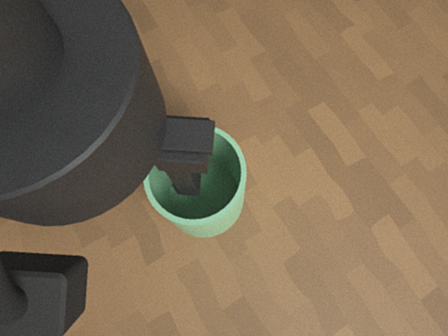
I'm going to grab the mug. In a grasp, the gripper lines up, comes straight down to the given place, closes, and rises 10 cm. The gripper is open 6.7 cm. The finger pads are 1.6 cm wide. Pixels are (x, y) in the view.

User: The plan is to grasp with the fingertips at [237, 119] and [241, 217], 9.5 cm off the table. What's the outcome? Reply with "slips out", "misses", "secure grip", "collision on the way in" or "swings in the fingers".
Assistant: misses
